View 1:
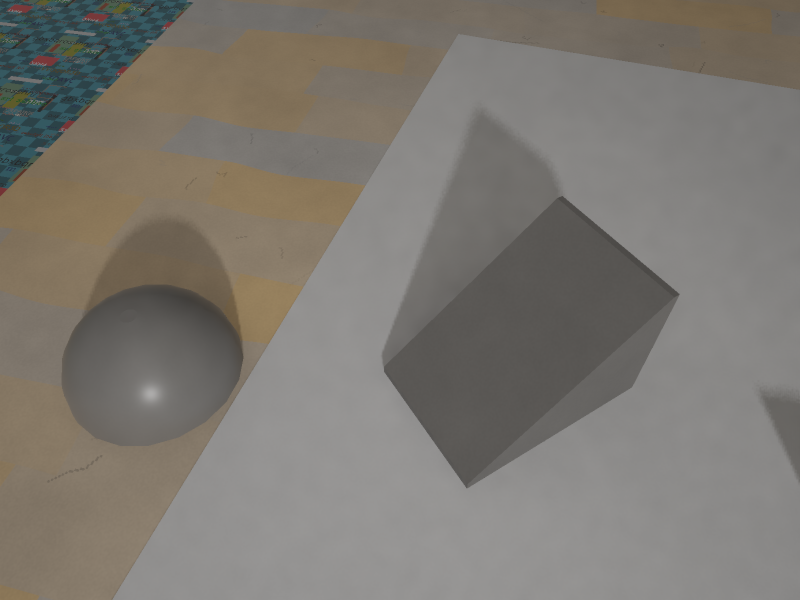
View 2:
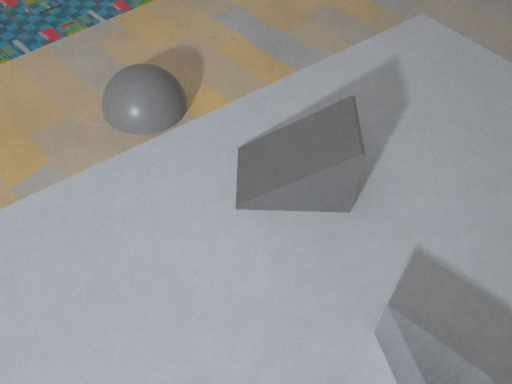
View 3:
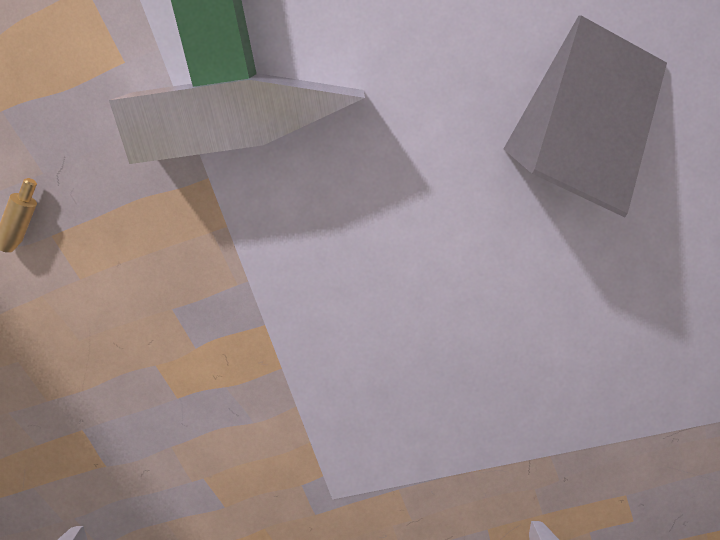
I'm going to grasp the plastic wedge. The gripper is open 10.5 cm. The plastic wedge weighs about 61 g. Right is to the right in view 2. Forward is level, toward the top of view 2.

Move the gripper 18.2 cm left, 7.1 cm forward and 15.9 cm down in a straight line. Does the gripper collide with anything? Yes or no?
Yes
